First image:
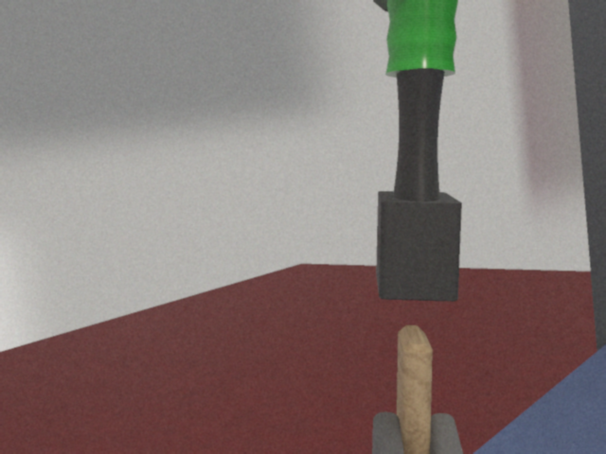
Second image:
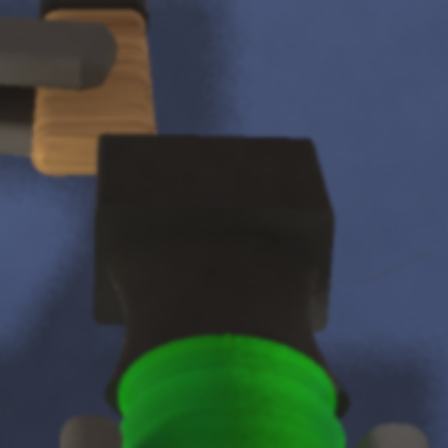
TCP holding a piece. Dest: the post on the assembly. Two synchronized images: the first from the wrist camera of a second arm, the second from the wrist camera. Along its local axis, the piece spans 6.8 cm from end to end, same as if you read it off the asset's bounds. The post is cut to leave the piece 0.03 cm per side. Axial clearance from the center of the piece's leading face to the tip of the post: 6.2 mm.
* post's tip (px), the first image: (414, 334)
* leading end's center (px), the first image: (413, 285)
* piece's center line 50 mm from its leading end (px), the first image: (421, 16)
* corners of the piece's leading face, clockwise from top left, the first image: (375, 272), (442, 274), (458, 302), (379, 299)
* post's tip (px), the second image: (95, 160)
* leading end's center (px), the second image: (203, 191)
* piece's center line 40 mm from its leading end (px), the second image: (226, 400)
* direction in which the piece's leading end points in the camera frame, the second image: [0.09, -0.35, 0.93]
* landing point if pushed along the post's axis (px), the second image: (199, 167)
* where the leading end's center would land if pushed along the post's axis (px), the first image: (412, 317)
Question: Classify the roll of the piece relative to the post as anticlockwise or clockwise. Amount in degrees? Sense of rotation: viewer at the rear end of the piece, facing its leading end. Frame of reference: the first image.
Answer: clockwise, 1 degree
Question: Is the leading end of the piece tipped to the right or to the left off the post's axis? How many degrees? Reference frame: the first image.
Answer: left, 1 degree
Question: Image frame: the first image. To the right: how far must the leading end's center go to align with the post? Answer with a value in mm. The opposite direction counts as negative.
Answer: 0
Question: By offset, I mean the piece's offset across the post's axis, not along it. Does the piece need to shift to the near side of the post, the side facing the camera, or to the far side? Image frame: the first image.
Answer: near
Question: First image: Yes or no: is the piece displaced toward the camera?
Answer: No
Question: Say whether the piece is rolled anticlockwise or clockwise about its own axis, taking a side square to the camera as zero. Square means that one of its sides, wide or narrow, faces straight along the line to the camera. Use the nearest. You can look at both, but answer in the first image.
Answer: anticlockwise
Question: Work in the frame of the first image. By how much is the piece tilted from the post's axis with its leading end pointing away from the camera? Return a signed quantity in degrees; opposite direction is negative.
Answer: 1
